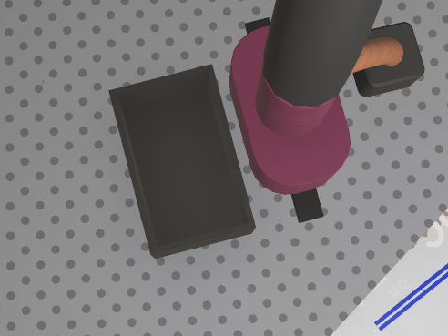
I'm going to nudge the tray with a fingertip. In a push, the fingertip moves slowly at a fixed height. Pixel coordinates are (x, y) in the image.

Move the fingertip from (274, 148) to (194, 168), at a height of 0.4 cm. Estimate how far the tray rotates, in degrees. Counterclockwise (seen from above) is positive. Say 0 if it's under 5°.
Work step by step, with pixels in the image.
In the image, it goes mostly left.
The center of mass is at (182, 165). Projected to the push's height, it's at (183, 169).
The push's line passes through the center of mass.
Pushing left, through the center of mass, slides it with almost no turn.
Answer: 0
